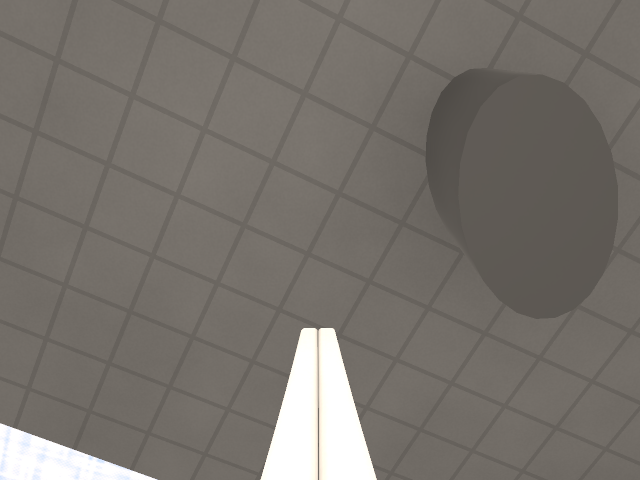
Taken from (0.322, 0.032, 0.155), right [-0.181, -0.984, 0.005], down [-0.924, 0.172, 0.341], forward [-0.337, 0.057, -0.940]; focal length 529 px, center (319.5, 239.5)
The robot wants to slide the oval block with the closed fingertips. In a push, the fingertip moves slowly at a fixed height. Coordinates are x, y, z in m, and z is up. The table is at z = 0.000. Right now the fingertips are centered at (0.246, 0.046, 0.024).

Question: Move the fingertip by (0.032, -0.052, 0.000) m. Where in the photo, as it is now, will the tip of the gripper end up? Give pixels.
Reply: (495, 203)

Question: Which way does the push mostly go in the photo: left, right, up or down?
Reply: right

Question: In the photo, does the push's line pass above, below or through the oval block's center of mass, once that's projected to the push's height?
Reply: Through it

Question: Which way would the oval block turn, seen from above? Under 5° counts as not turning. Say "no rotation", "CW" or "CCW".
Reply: no rotation

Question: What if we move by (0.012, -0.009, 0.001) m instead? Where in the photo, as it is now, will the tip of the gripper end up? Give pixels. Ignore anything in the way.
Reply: (344, 298)

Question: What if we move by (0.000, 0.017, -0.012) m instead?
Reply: (263, 330)
